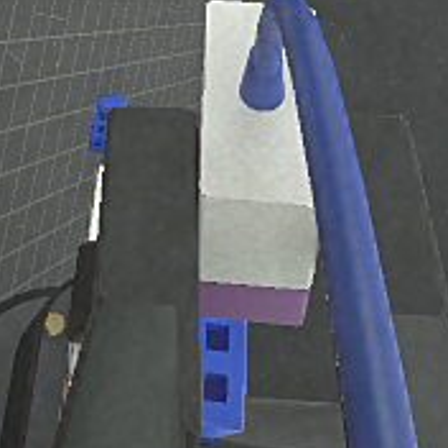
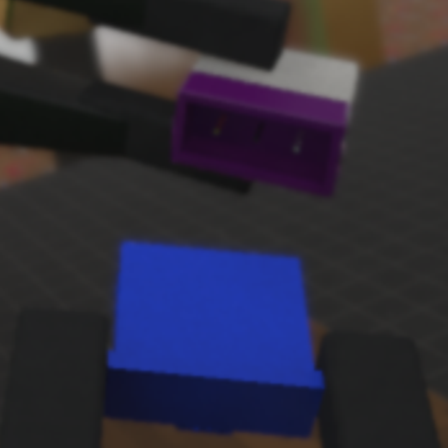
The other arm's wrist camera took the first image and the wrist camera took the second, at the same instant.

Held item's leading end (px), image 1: (217, 337)
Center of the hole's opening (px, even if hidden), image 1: (247, 216)
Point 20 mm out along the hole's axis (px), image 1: (237, 300)
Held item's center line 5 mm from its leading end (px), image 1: (207, 342)
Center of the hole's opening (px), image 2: (254, 144)
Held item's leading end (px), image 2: (206, 272)
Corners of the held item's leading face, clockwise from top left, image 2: (122, 239), (298, 256), (287, 303), (117, 287)
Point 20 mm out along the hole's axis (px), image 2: (226, 212)
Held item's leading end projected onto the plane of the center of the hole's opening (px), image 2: (251, 157)
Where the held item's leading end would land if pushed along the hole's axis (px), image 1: (229, 215)

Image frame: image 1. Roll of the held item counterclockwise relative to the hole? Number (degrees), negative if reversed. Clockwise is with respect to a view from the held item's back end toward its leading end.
-2

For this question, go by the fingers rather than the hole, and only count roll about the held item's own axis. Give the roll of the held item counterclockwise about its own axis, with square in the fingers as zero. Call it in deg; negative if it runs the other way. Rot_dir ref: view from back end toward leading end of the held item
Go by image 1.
-2

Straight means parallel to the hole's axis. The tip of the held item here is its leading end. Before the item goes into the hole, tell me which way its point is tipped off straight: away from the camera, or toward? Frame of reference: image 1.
Toward

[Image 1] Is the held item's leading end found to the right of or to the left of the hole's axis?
Left

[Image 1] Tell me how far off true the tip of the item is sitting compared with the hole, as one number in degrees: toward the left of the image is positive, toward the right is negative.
-15°

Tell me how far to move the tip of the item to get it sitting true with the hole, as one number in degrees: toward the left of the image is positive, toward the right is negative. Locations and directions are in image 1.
15°

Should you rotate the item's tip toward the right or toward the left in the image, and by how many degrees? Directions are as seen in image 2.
Toward the right, 18°

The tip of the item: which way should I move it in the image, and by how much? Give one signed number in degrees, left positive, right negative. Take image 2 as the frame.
-18°
